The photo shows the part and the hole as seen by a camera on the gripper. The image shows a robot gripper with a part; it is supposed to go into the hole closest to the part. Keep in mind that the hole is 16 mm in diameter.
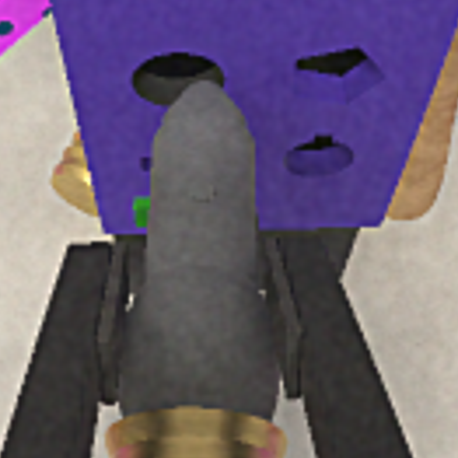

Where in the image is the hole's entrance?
[177, 81]

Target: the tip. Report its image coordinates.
[204, 94]

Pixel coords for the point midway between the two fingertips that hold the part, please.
[195, 266]

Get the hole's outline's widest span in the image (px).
94

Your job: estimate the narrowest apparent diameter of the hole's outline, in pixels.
54

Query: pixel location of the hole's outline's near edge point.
[176, 52]

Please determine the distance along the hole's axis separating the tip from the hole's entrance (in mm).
1.1

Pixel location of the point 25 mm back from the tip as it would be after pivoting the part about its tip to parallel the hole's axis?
[210, 224]

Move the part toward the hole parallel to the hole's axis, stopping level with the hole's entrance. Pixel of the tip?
[204, 89]

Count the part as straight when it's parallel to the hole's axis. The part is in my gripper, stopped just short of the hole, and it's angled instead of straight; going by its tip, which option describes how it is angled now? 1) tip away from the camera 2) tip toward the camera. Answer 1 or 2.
1

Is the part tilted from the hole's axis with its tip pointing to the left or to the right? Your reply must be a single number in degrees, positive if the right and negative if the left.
3

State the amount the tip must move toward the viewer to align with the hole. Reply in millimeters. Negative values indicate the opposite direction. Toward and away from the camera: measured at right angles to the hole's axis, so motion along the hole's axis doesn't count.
2.7

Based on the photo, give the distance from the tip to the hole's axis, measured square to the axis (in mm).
5.2
